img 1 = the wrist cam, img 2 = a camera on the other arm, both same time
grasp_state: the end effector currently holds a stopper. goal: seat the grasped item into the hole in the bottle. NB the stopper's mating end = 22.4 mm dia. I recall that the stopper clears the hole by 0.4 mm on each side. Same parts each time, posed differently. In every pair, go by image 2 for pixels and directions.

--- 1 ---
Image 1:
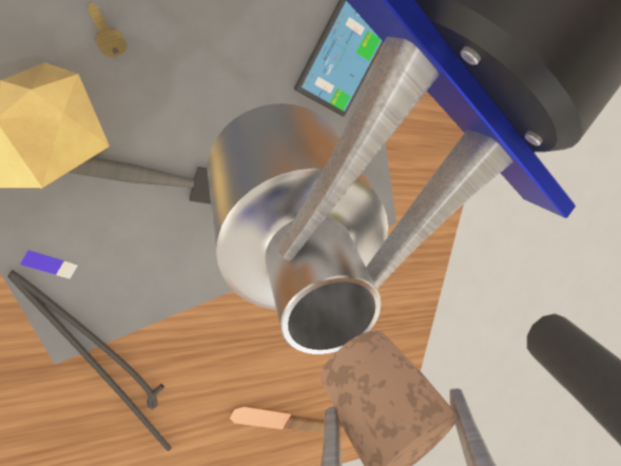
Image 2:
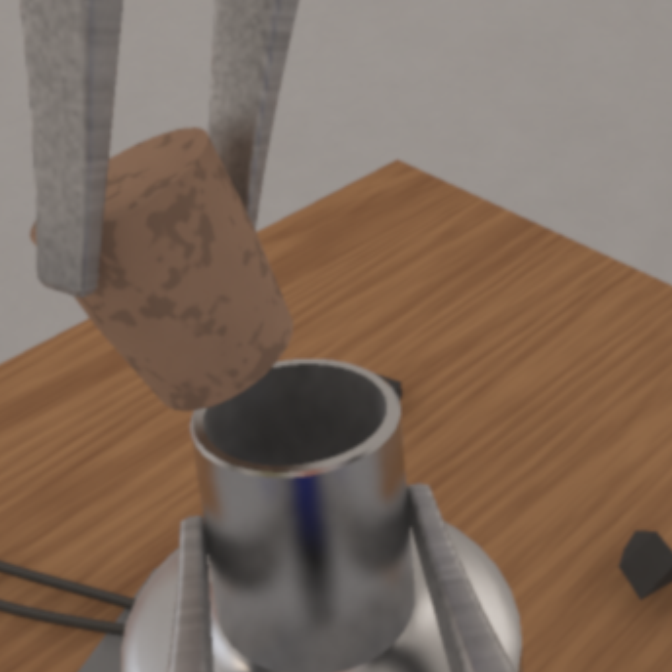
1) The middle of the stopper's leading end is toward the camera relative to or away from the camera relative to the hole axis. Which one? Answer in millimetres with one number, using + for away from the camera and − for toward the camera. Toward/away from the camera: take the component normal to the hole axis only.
2.8
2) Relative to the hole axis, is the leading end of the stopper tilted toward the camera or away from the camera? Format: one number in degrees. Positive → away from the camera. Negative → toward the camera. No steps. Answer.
4

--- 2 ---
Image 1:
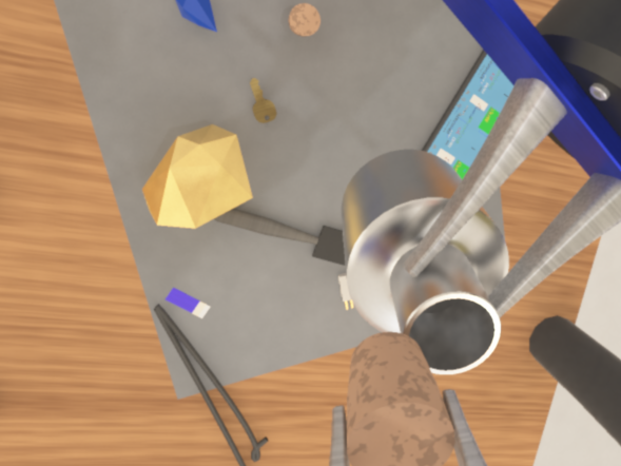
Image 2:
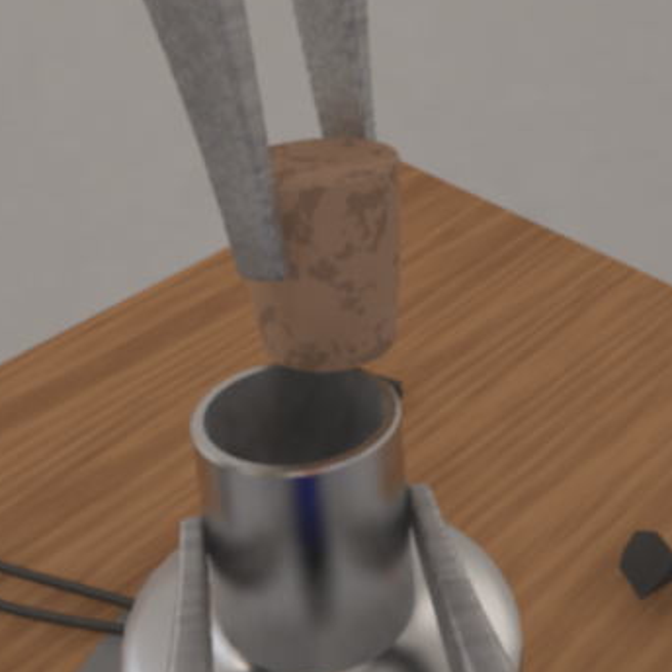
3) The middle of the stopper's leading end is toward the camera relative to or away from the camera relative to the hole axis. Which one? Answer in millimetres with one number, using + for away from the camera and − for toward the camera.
17.8
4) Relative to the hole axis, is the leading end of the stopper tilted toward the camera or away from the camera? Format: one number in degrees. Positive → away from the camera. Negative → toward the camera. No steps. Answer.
0

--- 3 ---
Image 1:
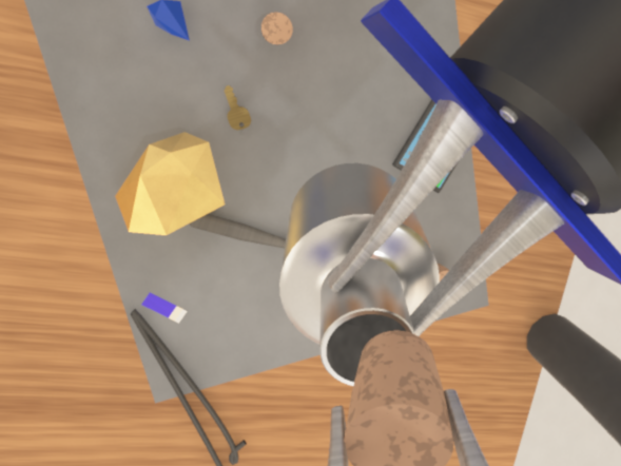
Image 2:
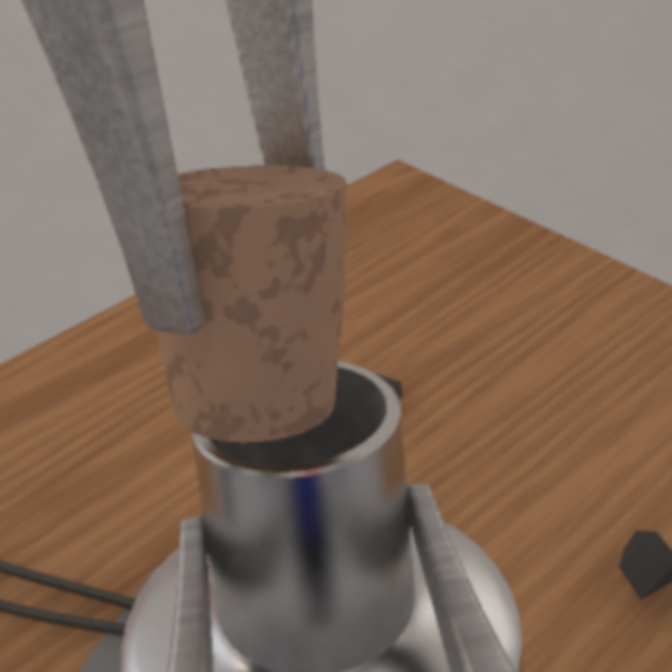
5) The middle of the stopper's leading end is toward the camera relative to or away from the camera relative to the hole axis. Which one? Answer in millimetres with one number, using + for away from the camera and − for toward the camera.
-5.2
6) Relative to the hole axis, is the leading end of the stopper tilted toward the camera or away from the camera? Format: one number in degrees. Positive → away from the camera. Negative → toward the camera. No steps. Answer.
-6
